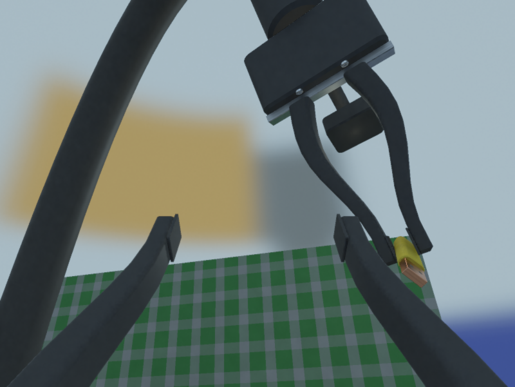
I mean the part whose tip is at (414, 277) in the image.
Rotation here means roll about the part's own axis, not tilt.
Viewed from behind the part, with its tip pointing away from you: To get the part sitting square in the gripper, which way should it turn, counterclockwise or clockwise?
counterclockwise
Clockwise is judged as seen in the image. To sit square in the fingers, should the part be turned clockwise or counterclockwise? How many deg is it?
clockwise, 26 degrees
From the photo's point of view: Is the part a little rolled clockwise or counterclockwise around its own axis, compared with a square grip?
counterclockwise
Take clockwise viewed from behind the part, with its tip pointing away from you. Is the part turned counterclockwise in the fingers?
no
